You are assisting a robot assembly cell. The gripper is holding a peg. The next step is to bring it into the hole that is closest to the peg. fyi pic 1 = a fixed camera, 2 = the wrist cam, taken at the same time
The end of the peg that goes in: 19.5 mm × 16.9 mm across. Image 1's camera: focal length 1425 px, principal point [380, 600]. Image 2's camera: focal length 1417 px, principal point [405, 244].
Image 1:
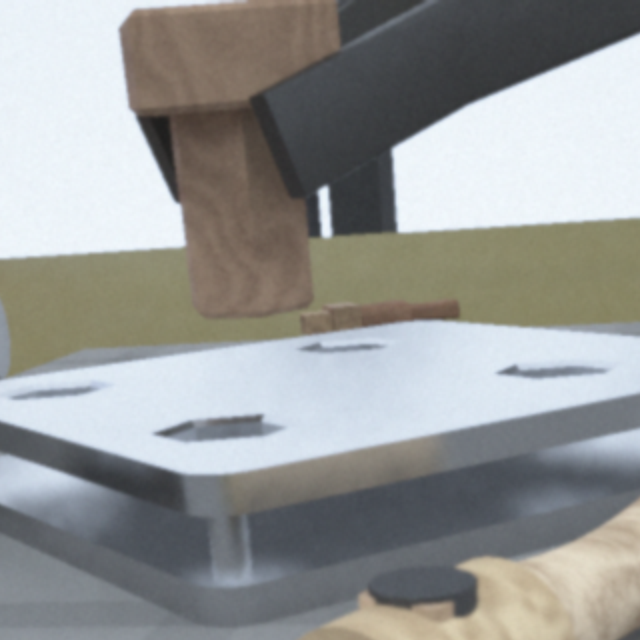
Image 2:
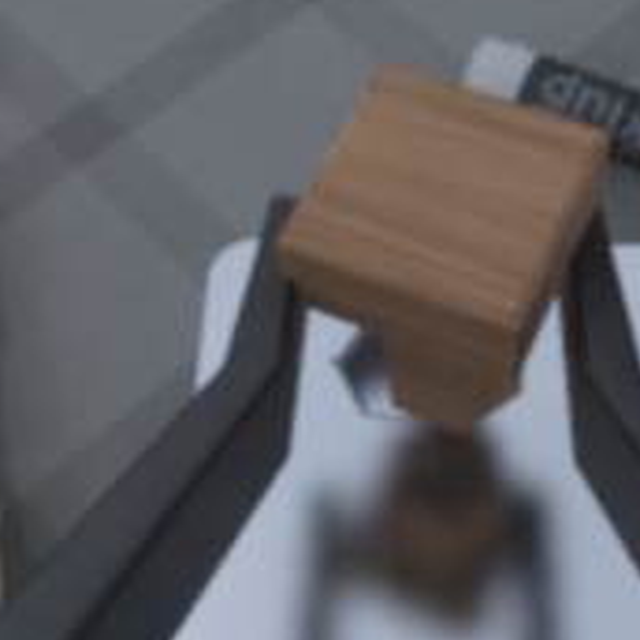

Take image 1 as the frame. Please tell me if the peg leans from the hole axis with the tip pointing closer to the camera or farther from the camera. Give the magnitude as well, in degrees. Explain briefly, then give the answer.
If it were straight, the peg would be seen about 85° from end-on
It's seen about 82° from end-on
Its top leans 85 - 82 = 3° closer to the camera, so its tip points farther from the camera
=> Farther, 3 deg
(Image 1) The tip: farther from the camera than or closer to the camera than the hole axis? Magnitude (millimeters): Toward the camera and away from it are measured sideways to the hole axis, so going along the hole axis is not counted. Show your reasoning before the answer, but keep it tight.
Image 1: tip at [253, 310], hole at [227, 427]
Image 2: tip at [452, 371], hole at [405, 357]
Let g be the gap along the axis, d the offset away from image 1's camera, and s the offset to the right in image 1
s ≈ 5.4 mm
In image 1 it looks 16.9 mm out along the axis: 0.99 g + 0.17 d = 16.9
In image 2 it looks 6.2 mm across the axis (right is positive): 0.85 d - 0.52 s = 6.2
Solving: g = 15.3 mm, d = 10.6 mm
=> Farther, 10.6 mm
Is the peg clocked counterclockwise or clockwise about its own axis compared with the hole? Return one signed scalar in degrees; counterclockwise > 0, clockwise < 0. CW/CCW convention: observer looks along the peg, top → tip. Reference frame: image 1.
-23
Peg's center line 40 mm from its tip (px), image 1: [222, 19]
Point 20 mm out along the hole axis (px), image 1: [212, 286]
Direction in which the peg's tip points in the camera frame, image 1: [0.08, 0.94, 0.34]
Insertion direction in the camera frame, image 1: [0.07, 0.95, 0.29]
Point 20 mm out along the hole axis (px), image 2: [403, 287]
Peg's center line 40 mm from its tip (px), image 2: [446, 190]
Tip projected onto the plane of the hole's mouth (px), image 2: [450, 420]
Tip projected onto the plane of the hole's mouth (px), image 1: [262, 412]
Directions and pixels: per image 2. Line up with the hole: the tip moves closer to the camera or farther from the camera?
Farther
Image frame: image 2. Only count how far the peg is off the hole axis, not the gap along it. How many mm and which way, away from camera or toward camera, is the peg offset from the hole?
9.9 mm toward the camera.
